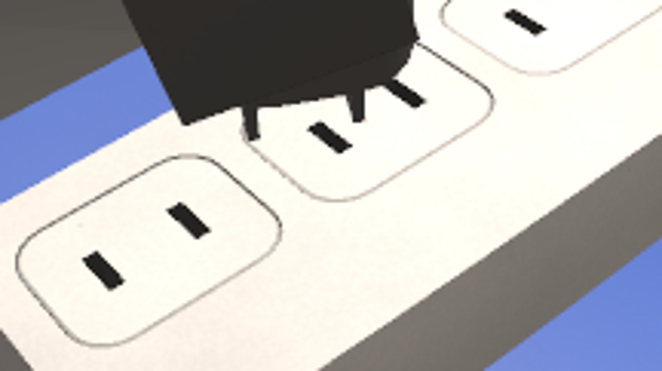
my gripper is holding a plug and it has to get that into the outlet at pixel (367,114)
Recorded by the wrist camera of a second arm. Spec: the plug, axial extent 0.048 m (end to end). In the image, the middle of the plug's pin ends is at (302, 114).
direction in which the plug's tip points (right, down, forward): [-0.07, 0.74, 0.67]
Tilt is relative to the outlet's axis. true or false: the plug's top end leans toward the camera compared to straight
true
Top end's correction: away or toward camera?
away
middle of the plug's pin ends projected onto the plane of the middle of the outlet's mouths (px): (315, 188)
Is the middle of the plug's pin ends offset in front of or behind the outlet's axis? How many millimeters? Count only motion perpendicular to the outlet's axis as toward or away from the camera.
in front, 12.8 mm
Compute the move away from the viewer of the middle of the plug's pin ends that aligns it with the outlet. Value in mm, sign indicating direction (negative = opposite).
+12.8
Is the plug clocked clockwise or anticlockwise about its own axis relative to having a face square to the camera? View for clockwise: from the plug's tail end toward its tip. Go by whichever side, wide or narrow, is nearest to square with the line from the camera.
anticlockwise
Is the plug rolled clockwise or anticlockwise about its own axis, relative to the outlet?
clockwise
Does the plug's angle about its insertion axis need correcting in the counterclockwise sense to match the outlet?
Yes.
